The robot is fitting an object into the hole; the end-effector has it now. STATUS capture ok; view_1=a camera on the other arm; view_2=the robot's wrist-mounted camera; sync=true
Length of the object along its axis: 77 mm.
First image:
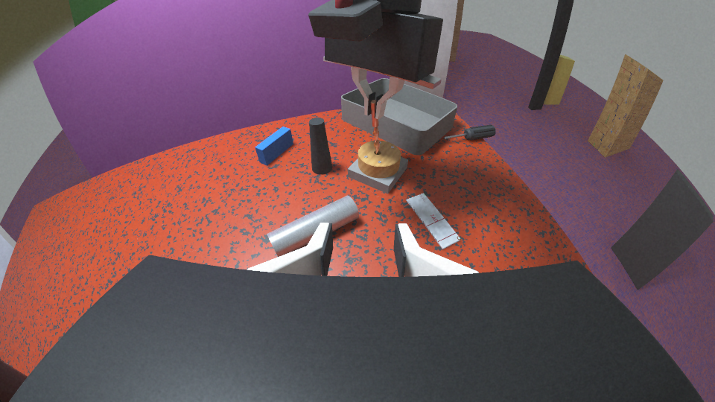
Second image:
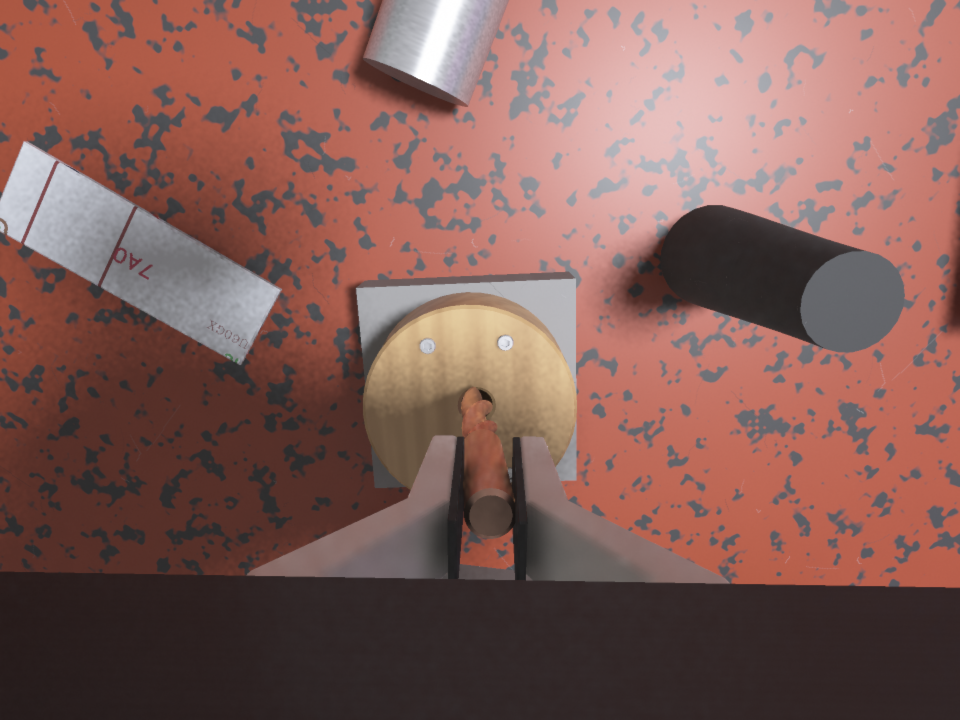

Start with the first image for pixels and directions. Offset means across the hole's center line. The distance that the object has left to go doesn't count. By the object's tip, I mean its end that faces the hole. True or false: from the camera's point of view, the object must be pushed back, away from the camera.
True
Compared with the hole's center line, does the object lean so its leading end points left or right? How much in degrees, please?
right, 5°
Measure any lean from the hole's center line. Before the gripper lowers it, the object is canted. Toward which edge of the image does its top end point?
Left
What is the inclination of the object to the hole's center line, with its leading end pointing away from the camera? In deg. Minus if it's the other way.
5
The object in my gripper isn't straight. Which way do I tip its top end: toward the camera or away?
Away from the camera.
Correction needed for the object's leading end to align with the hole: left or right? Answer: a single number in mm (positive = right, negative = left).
0.9
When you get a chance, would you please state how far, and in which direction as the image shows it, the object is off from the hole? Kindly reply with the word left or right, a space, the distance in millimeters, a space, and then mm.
left 0.9 mm
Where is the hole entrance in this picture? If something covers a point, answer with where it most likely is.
(377, 152)
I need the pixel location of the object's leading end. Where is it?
(377, 151)
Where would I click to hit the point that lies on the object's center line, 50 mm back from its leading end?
(375, 120)
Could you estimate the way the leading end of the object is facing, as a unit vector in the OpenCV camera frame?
[0.09, 0.62, 0.78]
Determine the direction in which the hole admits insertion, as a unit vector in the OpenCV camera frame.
[0.00, 0.68, 0.73]
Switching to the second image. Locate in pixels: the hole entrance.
(476, 405)
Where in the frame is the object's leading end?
(475, 400)
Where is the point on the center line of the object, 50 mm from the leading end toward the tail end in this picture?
(483, 459)
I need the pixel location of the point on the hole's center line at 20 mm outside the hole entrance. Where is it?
(476, 433)
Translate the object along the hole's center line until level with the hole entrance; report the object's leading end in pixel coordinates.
(476, 397)
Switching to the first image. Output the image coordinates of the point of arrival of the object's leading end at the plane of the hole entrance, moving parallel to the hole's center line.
(376, 153)
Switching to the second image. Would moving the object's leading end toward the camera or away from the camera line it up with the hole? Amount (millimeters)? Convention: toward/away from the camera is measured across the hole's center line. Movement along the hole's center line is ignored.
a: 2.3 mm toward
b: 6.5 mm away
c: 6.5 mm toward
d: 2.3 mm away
d
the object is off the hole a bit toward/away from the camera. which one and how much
toward, 2.3 mm
